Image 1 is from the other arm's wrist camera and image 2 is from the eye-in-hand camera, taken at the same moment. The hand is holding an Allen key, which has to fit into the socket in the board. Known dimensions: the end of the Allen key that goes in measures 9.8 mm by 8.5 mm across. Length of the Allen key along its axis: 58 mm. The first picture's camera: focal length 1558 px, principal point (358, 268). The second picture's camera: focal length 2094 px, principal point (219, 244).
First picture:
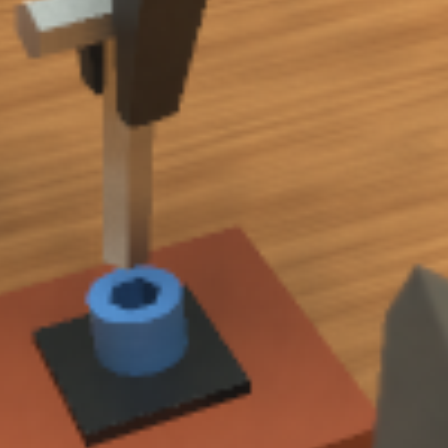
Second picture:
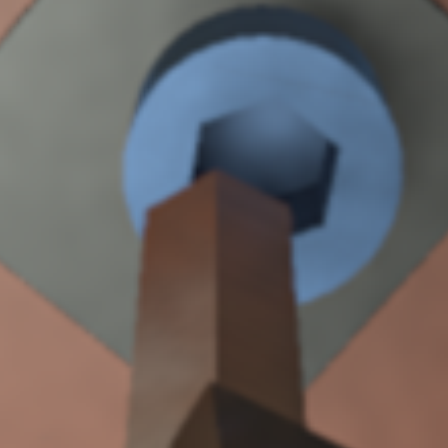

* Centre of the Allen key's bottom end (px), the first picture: (126, 255)
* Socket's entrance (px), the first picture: (134, 294)
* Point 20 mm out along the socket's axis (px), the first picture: (122, 208)
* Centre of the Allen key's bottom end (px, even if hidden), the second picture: (217, 242)
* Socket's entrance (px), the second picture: (262, 175)
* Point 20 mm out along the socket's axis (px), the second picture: (266, 261)
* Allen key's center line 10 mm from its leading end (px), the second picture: (217, 314)
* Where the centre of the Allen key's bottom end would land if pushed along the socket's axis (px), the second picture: (219, 194)
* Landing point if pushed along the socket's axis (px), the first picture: (133, 304)
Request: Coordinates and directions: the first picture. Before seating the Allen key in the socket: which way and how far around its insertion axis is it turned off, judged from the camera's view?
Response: counterclockwise 11°
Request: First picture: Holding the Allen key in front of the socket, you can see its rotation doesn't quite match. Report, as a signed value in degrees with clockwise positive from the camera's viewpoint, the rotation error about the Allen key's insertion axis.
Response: -11 degrees
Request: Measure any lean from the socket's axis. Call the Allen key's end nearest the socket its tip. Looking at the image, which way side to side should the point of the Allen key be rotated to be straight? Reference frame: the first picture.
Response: Right
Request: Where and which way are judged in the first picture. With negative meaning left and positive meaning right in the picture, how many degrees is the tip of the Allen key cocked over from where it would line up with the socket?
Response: -7°
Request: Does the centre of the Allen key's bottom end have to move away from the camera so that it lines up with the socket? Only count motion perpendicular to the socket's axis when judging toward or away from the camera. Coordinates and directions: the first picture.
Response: Yes
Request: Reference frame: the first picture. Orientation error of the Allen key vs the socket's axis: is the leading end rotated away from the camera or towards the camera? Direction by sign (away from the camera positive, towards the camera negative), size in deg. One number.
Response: 4
